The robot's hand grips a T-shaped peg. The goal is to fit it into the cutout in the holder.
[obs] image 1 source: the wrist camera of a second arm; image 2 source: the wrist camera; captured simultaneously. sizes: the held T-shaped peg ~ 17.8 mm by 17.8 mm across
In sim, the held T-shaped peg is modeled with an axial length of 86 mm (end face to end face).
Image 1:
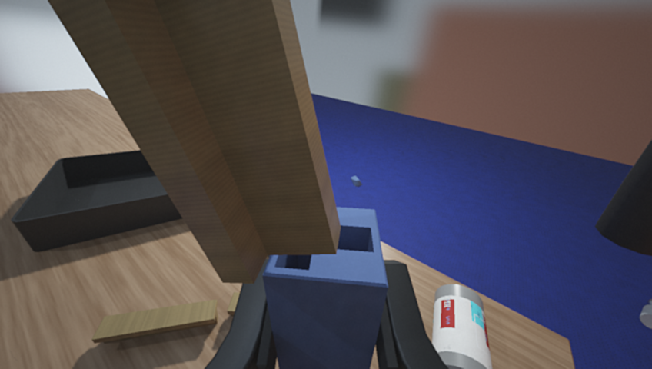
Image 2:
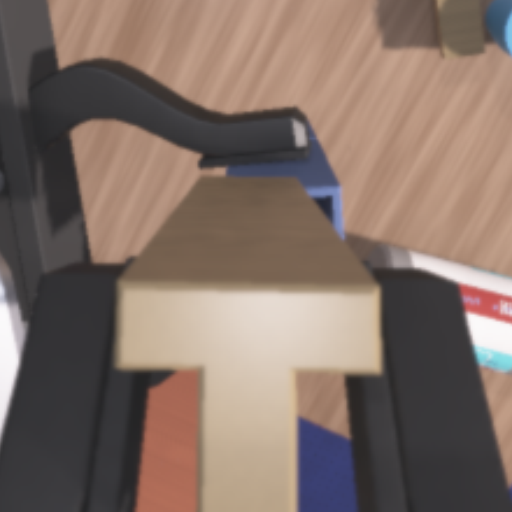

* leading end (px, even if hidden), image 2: [248, 225]
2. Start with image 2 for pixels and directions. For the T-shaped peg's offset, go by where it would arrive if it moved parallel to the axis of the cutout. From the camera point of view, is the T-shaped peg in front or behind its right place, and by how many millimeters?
In front, 6.7 mm
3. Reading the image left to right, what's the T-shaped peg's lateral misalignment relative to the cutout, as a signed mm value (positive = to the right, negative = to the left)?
-6.8 mm
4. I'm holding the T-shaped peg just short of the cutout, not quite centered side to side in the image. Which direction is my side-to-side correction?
Rightward.
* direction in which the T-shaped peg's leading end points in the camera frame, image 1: [0.21, 0.86, 0.46]
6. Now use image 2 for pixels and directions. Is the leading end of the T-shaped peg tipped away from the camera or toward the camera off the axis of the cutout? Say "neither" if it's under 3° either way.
away
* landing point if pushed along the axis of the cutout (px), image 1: [292, 259]
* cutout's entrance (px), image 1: [328, 235]
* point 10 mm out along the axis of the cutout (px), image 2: [291, 268]
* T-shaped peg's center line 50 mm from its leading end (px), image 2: [247, 291]
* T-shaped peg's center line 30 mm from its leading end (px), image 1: [225, 63]
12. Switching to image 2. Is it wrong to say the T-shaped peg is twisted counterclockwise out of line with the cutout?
Yes
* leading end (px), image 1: [291, 242]
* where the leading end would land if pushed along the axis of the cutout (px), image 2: [247, 216]
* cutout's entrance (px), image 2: [287, 246]
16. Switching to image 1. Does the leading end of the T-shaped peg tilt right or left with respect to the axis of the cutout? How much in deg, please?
right, 12.3°
